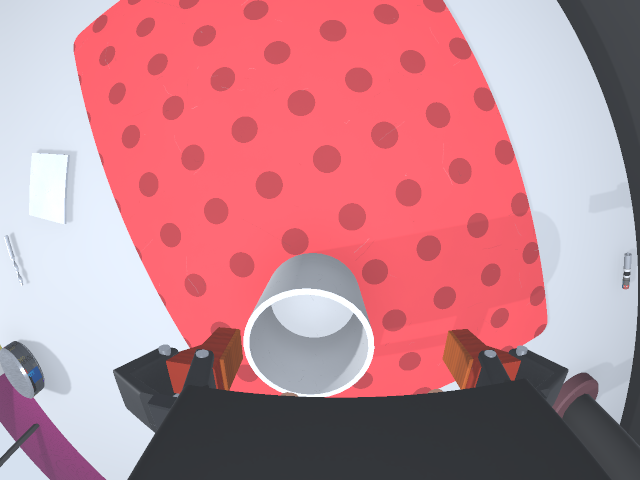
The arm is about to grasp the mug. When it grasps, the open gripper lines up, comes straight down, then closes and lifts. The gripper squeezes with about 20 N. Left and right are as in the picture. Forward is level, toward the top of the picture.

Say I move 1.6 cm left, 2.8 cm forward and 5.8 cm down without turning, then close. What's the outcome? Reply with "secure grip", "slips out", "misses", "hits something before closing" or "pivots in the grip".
misses
